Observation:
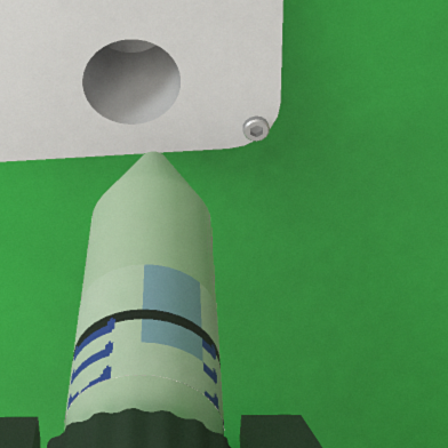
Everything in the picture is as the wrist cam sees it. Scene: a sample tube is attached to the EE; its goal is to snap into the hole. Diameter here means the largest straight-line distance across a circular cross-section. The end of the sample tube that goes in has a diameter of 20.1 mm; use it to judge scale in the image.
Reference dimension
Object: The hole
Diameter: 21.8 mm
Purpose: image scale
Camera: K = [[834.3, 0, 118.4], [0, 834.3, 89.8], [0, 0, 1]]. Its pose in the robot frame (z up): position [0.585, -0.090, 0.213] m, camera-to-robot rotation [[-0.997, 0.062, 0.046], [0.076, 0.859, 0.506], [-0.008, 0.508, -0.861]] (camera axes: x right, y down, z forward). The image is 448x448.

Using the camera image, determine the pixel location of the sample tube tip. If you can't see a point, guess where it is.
(153, 162)
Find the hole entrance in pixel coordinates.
(131, 83)
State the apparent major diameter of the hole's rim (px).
98 px
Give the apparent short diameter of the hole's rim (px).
85 px
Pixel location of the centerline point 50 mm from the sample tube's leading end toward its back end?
(145, 379)
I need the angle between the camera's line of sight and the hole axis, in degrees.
30°
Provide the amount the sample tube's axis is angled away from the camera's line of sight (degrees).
36°
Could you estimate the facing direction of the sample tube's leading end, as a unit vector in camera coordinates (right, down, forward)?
[0.06, -0.51, 0.86]
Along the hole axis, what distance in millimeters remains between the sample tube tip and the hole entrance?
32.6 mm
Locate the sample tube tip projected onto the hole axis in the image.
(132, 170)
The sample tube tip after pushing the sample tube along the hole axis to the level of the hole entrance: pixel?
(149, 76)
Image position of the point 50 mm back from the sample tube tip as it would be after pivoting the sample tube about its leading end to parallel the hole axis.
(163, 379)
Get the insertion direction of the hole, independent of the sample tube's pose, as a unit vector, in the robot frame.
[0.00, 0.00, -1.00]
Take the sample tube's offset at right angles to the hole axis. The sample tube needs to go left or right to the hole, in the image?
Left
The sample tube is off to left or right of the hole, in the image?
Right
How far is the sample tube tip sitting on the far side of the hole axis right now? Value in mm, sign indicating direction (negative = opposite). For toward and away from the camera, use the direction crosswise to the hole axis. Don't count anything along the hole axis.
-1.6
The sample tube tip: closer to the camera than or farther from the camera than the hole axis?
closer
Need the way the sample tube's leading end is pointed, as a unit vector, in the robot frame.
[-0.05, 0.00, -1.00]
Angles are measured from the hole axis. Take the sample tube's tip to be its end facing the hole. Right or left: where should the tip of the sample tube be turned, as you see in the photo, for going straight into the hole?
left
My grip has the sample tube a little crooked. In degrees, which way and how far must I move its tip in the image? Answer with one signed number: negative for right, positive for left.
3°
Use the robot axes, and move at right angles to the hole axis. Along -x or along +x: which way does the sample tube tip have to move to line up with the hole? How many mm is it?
+x, 4.0 mm
